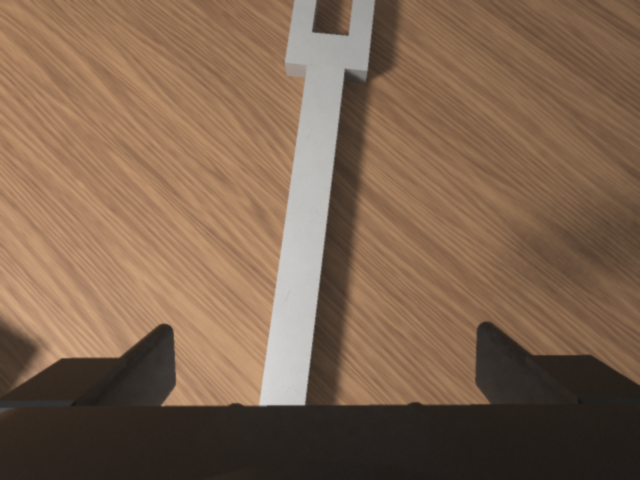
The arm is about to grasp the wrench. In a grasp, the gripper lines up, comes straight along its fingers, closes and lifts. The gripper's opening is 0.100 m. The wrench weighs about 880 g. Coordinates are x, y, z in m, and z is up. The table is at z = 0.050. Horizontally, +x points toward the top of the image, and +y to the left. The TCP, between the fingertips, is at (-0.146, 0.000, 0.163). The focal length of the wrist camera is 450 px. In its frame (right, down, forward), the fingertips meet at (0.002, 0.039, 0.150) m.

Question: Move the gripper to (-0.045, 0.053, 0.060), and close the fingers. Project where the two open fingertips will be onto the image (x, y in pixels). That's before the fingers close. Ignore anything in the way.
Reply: (156, 183) and (320, 181)

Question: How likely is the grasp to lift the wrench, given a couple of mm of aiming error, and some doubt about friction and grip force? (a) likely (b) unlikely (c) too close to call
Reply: b
